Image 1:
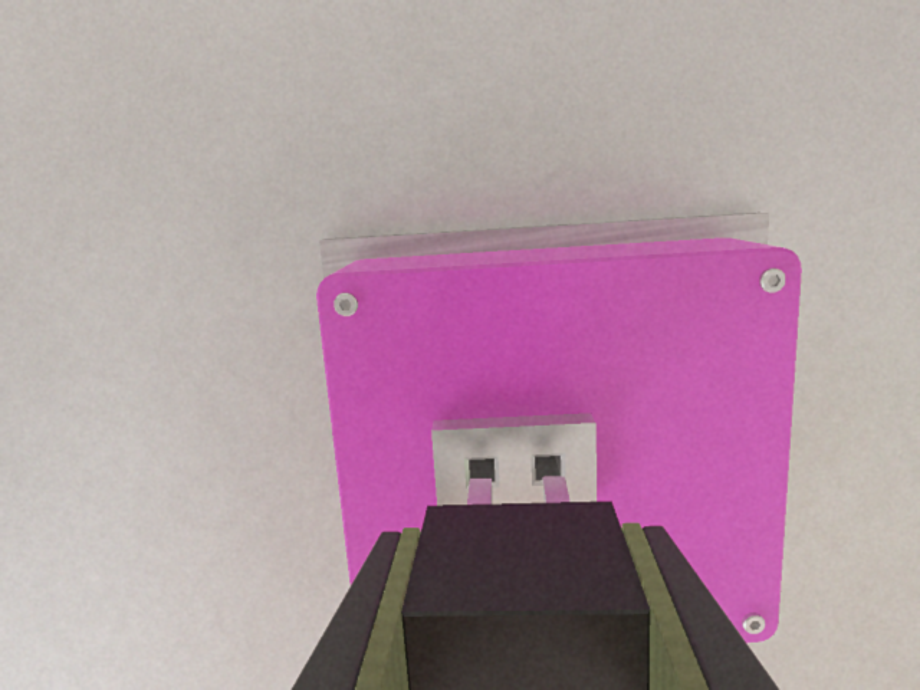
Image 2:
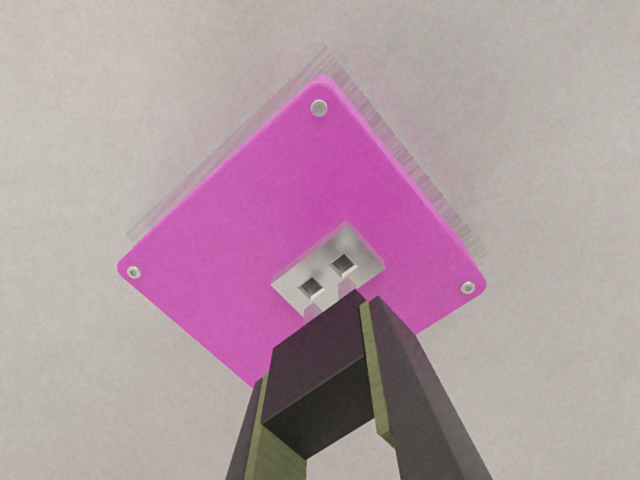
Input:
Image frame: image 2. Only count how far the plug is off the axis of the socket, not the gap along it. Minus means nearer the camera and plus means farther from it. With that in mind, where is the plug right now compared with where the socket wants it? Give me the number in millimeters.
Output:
+1.0 mm

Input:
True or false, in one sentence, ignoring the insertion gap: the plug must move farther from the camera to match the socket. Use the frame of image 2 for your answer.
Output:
False, it must not move farther from the camera.

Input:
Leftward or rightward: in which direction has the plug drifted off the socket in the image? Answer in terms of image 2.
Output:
Rightward

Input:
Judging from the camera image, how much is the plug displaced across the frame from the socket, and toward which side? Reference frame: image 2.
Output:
1.0 mm toward the right

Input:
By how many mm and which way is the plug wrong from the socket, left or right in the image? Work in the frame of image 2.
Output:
1.0 mm right

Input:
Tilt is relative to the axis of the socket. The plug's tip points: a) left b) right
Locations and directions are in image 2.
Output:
a

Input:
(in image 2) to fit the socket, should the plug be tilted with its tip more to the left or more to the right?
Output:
right

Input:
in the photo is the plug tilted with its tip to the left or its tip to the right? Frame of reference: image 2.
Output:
left
